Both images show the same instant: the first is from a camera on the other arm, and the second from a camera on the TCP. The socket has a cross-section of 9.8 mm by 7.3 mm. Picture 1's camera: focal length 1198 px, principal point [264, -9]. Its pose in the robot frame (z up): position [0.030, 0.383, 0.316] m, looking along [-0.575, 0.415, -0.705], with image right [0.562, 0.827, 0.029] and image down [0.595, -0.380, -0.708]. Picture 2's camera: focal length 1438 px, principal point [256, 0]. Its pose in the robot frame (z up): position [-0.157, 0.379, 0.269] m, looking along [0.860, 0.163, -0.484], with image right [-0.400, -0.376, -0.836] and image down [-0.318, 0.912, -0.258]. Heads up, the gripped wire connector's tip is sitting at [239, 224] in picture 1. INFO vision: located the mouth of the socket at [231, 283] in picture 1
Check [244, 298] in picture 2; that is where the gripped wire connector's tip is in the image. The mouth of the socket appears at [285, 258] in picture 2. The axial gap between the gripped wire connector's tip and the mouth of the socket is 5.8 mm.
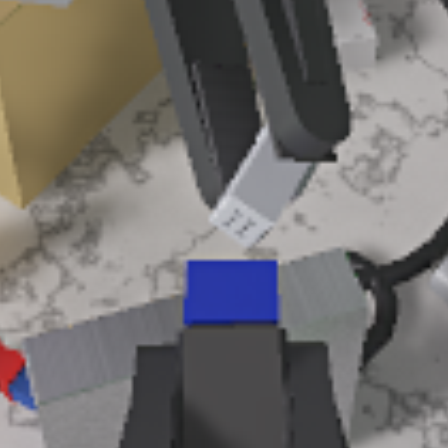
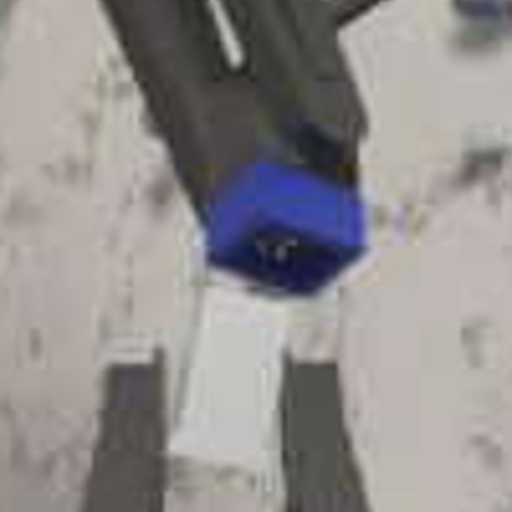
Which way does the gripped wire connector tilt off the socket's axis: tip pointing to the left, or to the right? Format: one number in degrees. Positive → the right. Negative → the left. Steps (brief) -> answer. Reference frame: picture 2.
Tip at [244, 298]
10 mm back along its center line: [226, 398]
If it were straight, that would be at [246, 387]
The difference has a component of 21.7 px to the left
At about 10.14 px/mm, that's 21.7 / 10.14 = 2.1 mm
Its rear end leans asin(2.1 / 10) = 12° that way, so its tip points to the right
Answer: +12

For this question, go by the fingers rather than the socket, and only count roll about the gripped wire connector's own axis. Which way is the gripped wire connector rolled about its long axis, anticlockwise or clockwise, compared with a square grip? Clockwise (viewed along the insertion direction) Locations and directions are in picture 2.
Clockwise

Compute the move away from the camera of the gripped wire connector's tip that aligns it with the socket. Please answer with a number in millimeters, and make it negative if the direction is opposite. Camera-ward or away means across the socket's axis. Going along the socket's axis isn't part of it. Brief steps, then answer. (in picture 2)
Picture 2: tip at [244, 298], socket at [285, 258]
Picture 1: tip at [239, 224], socket at [231, 283]
Let g be the gap along the axis, d the offset away from picture 2's camera, and s the offset to the right in picture 2
s ≈ -4.4 mm
In picture 2 it looks 3.8 mm out along the axis: 0.83 g + 0.56 d + 0.01 s = 3.8
In picture 1 it looks 7.2 mm out along the axis: 0.91 g - 0.23 d - 0.33 s = 7.2
Solving: g = 5.9 mm, d = -1.8 mm
Answer: +1.8

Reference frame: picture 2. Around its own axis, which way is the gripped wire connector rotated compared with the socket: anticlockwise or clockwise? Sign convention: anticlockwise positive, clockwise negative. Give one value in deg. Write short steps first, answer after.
Across its tip, its midline runs from [201, 289] to [287, 307]
Matched to the socket, that would run from [206, 289] to [281, 307]
So it's rolled about 20° anticlockwise
Answer: +20

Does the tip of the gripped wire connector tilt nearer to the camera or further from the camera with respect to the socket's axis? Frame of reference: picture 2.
Nearer

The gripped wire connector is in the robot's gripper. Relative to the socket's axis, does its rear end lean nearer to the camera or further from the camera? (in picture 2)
Further

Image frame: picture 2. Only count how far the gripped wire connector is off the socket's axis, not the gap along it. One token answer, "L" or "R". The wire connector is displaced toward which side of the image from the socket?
L

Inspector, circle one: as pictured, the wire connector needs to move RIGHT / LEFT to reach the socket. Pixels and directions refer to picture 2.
Right
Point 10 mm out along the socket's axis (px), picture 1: [230, 210]
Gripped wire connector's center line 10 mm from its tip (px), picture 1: [275, 164]
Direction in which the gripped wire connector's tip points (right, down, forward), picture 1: [-0.45, 0.66, -0.60]
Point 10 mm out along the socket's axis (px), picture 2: [289, 342]
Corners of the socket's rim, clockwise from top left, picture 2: [228, 262], [265, 227], [343, 255], [304, 288]
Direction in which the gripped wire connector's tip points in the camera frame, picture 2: [0.18, -0.94, 0.30]
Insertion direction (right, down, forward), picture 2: [-0.02, -0.72, 0.70]
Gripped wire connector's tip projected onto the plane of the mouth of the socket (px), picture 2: [243, 251]
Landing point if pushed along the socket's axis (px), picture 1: [240, 267]
